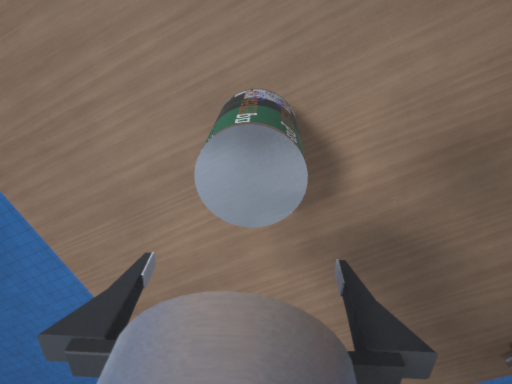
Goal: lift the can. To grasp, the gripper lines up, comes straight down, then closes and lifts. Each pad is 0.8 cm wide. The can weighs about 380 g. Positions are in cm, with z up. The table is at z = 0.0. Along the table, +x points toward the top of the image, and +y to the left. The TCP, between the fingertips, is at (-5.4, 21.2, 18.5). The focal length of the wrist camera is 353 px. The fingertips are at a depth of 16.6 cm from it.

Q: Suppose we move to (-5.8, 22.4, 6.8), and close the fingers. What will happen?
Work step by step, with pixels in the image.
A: Open fingertips: (184, 166) and (294, 170)
Their height above the table: 6.8 cm
Way in: a finger hits the can at (299, 191).
Answer: A finger hits the can on the way in.
